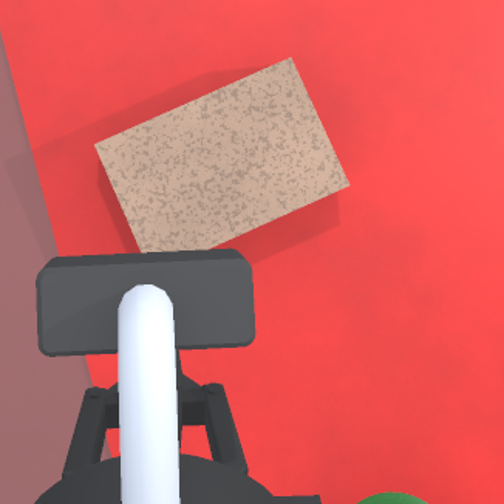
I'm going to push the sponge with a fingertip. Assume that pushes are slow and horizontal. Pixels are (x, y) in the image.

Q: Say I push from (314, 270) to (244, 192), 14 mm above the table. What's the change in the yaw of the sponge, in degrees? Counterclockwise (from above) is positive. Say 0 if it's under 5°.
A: 0
